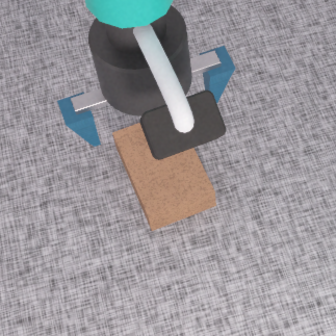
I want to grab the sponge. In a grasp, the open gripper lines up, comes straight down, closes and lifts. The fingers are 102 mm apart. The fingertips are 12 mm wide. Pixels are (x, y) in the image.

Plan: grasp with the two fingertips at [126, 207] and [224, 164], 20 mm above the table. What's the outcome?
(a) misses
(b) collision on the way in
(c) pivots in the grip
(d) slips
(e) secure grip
e
